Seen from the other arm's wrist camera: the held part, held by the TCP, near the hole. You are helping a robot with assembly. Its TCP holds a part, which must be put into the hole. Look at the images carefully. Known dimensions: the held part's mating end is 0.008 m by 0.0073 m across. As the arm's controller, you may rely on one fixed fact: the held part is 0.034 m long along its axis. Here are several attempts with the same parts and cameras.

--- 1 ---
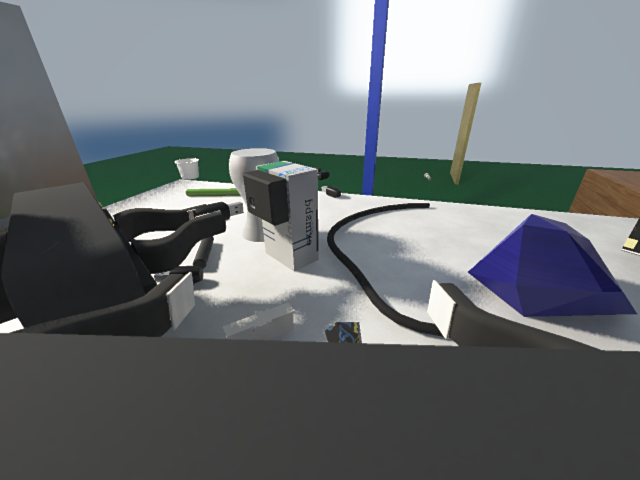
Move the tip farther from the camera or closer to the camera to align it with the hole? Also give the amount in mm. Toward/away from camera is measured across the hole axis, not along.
Farther, 2 mm
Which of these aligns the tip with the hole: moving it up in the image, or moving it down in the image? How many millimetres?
Up, 1 mm
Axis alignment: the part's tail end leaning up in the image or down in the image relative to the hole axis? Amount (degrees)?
Up, 2 degrees

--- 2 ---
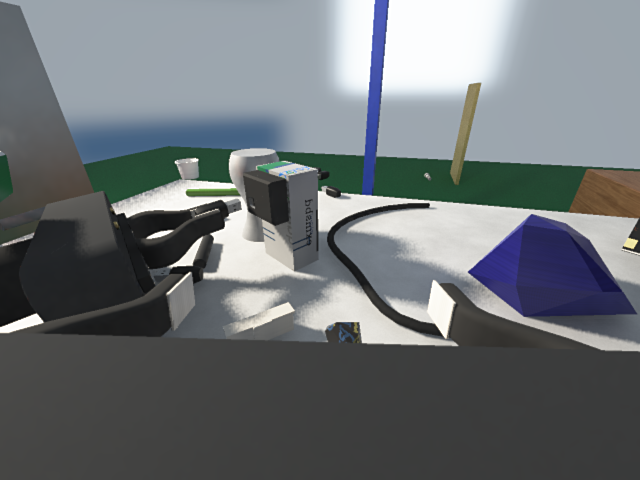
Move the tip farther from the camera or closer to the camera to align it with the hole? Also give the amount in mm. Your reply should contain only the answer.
Closer, 12 mm
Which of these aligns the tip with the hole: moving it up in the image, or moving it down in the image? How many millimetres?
Down, 2 mm
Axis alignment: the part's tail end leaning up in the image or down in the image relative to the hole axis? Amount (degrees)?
Down, 3 degrees

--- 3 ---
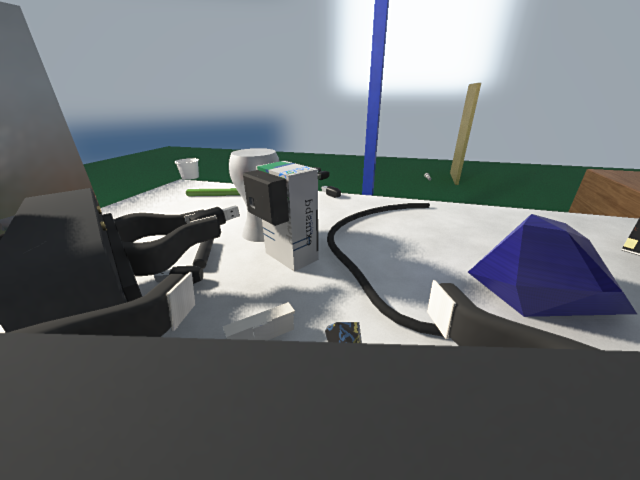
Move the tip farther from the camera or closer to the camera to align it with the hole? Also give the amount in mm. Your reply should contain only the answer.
Closer, 1 mm
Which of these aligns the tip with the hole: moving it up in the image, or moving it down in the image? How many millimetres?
Up, 3 mm
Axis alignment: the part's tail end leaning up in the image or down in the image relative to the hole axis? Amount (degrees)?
Down, 1 degree

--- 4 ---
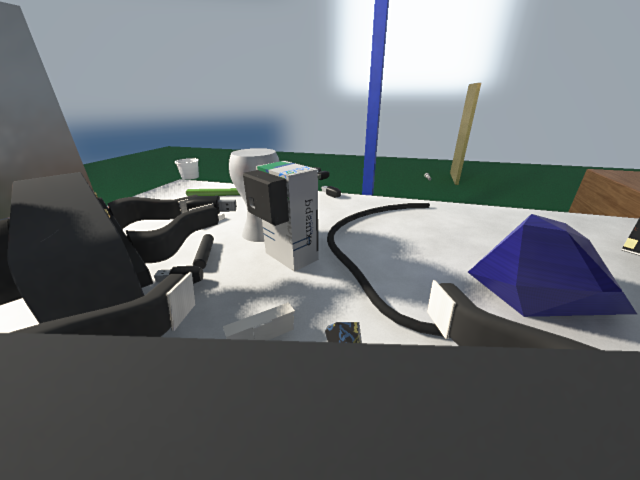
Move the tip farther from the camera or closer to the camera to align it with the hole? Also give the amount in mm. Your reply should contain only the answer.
0 mm
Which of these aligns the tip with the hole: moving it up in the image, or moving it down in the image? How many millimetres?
Down, 1 mm
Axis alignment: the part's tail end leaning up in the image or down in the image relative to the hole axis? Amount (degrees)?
Up, 14 degrees

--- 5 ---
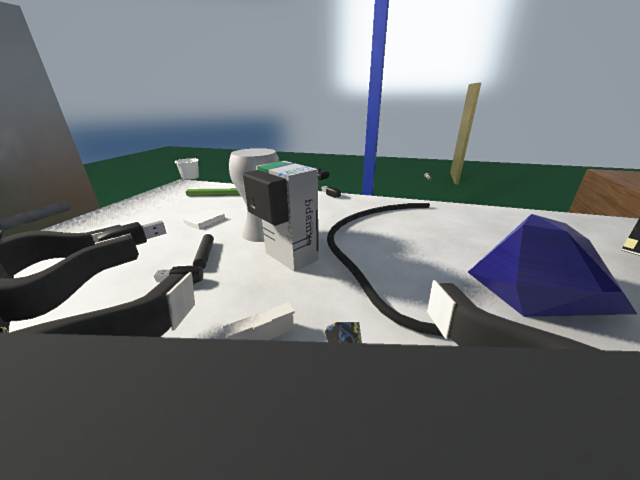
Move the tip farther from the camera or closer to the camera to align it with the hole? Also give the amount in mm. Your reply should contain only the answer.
0 mm
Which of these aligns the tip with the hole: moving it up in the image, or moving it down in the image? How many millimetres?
0 mm
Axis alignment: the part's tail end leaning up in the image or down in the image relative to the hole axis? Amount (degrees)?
0 degrees

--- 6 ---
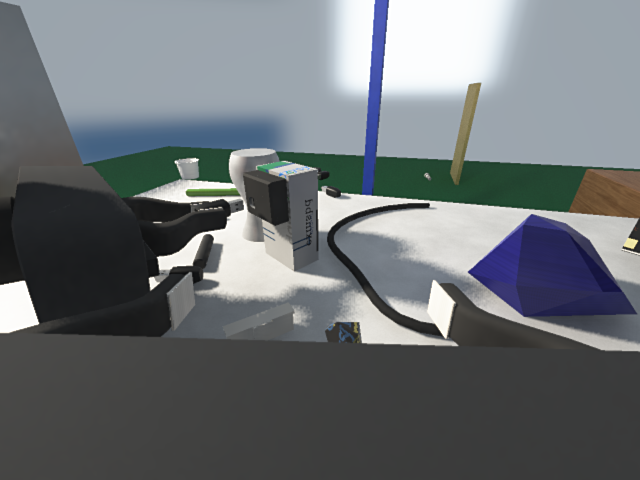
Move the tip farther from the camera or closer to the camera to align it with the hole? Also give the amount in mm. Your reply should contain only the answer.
Closer, 2 mm
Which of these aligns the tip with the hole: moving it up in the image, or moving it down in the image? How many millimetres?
Down, 1 mm
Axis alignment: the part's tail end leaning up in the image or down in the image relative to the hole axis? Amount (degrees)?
0 degrees

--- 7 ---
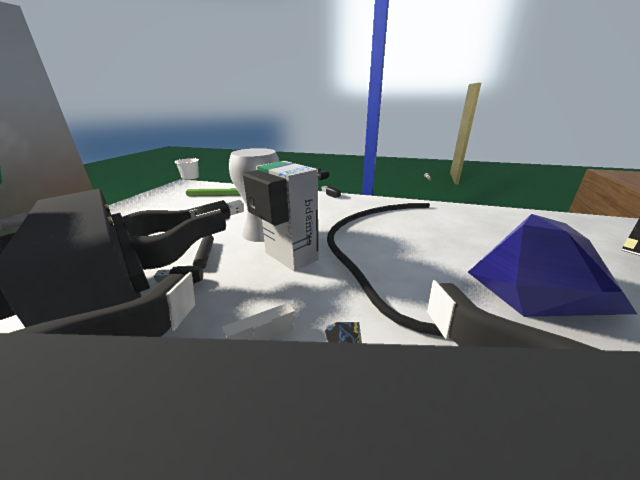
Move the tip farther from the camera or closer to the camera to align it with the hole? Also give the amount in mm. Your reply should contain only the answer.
Closer, 1 mm
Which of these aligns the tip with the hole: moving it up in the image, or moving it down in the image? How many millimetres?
0 mm
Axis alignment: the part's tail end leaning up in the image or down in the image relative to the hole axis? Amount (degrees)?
0 degrees
